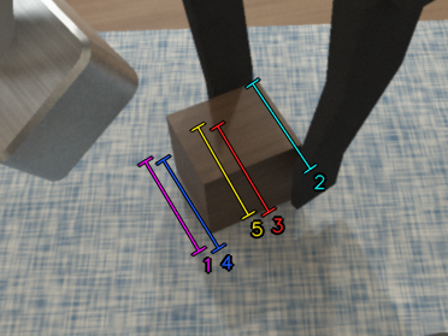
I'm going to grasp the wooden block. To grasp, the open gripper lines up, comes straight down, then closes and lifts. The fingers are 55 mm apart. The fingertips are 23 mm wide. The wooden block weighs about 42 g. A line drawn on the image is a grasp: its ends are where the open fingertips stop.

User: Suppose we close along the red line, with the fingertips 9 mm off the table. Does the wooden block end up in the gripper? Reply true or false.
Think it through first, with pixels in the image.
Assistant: Open fingertips: (217, 126) and (268, 211)
Way in: clear.
The fingers overlap it by 31 mm from their tips.
Width at the pads: 39 mm
Once gripped, the pads press on it head-on.
Weight: about 42 g
Center of mass: (234, 158), 4 mm horizontally from the middle of where it's gripped
The pads can hold that.
Answer: true
